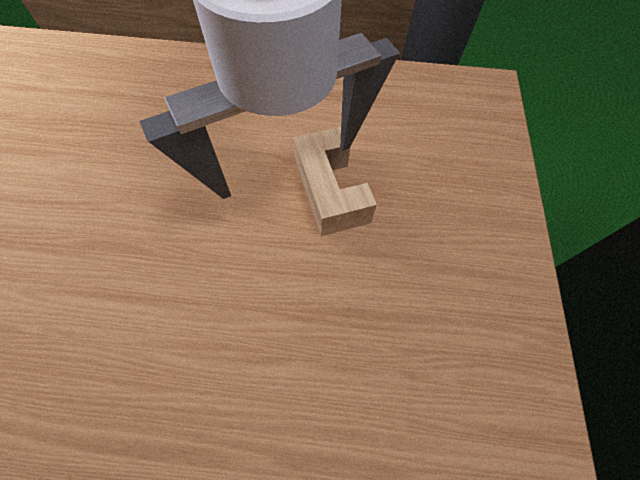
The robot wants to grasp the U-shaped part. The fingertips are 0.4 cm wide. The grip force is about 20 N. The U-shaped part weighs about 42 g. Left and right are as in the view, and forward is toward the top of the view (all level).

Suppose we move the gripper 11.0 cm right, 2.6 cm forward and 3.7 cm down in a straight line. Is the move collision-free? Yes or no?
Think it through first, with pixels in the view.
Path of the gripper's tip: [288, 170] to [423, 173]
Height above the table: 4.5 cm to 0.8 cm
After 6.1 cm, a finger hits the U-shaped part at [313, 193].
Answer: No
